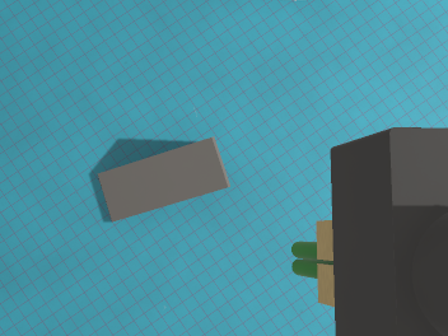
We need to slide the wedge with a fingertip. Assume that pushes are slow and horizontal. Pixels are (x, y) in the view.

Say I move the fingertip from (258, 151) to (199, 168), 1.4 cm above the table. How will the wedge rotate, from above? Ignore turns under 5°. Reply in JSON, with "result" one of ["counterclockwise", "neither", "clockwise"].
{"result": "neither"}
